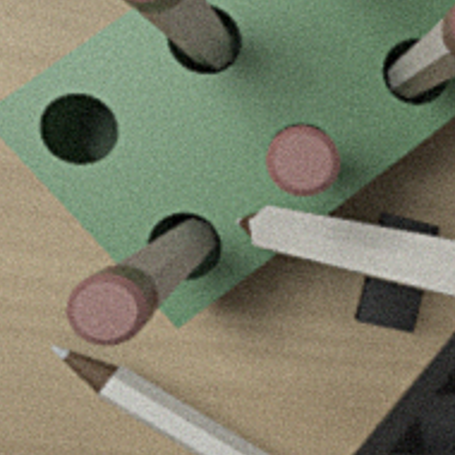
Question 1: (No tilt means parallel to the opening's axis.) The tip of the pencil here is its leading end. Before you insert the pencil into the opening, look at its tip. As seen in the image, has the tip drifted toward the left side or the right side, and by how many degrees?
The left side, 26.5 degrees
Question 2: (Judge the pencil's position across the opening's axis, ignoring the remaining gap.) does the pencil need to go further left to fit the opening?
yes
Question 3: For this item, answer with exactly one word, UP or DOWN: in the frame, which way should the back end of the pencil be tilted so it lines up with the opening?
UP
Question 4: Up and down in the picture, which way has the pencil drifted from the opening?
Down
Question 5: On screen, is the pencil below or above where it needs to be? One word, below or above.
below
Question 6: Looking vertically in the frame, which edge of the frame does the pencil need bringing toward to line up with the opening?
The top edge
